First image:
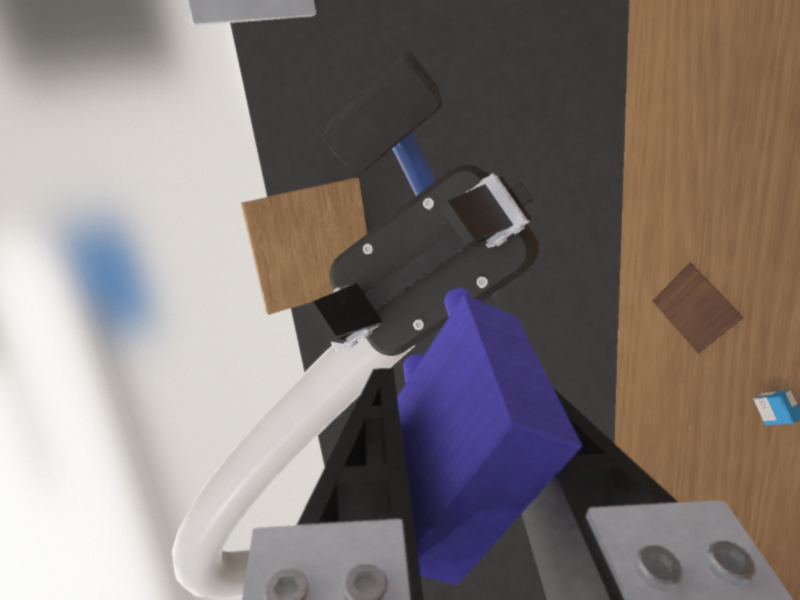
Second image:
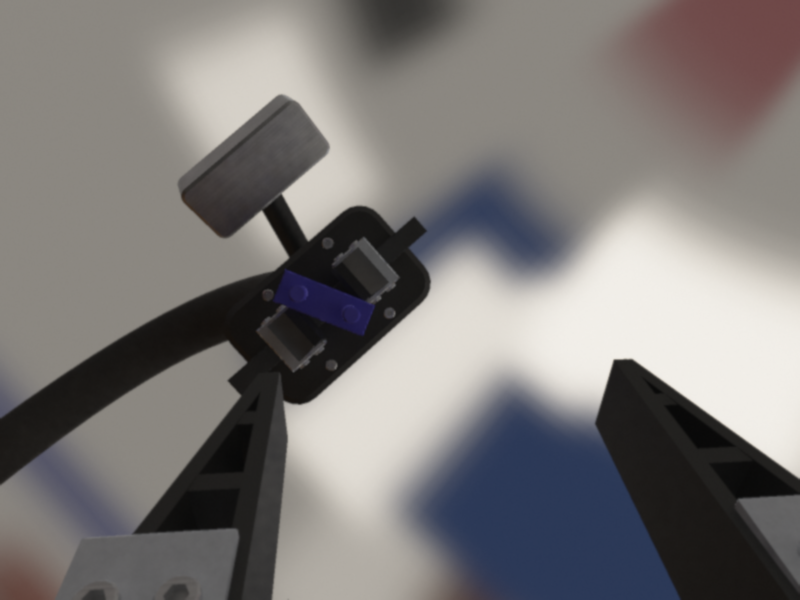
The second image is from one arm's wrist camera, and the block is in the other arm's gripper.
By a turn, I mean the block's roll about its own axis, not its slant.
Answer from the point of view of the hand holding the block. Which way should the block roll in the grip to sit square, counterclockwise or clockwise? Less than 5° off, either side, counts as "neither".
counterclockwise

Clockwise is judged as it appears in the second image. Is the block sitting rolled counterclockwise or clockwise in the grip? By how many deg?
counterclockwise, 27°

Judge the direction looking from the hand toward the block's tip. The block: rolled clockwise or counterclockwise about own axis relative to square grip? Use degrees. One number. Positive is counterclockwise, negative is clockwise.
-27

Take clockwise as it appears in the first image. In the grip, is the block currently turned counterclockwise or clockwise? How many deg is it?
clockwise, 27°
